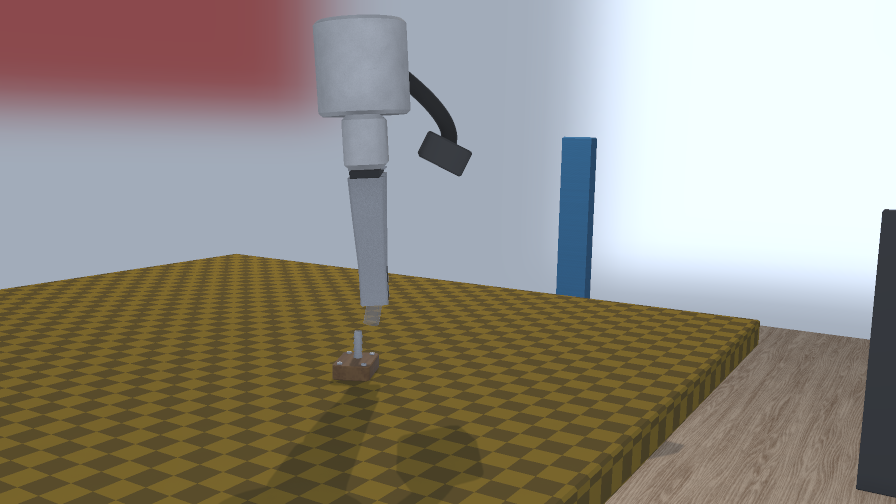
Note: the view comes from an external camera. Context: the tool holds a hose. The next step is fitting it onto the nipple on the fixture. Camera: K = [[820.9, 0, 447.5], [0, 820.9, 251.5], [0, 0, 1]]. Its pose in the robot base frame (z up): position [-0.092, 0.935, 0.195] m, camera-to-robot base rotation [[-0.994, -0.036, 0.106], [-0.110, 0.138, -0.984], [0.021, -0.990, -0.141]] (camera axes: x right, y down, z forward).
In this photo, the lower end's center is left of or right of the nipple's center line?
right

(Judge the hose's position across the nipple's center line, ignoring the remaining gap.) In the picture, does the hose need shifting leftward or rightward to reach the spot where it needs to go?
It needs shifting leftward.

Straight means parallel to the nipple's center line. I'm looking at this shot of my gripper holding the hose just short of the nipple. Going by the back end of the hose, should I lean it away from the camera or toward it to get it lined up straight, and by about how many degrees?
Toward the camera, 28°

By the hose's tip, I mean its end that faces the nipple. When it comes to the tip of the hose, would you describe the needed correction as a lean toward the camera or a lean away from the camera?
Away

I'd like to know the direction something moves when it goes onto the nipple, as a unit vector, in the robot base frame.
[0.00, 0.00, -1.00]

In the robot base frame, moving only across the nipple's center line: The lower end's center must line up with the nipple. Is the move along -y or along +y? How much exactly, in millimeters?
Can't tell exactly from this view: probably between 11.0 mm -y and 1.0 mm +y. A closer look or another angle would help.

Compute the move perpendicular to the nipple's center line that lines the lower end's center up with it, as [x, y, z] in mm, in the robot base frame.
[11.2, -1.7, 0.0]

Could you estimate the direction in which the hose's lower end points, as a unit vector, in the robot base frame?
[0.06, 0.49, -0.87]

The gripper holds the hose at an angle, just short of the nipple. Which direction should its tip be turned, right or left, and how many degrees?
Right, 9 degrees

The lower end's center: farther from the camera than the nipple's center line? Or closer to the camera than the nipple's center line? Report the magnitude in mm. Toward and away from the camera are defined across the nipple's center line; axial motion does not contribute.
Hard to tell from this view: probably between 12.0 mm closer and 3.0 mm farther. A closer look or another angle would help.

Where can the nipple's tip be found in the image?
[358, 331]

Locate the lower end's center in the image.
[371, 323]

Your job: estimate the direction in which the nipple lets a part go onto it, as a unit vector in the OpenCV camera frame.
[-0.02, 0.99, 0.14]

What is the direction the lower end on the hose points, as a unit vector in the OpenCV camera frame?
[-0.13, 0.93, -0.35]

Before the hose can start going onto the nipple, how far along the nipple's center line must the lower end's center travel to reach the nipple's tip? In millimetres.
7.0 mm

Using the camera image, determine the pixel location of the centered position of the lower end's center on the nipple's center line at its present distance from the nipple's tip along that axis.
[358, 322]

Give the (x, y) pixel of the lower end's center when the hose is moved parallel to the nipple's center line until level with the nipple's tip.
[371, 332]
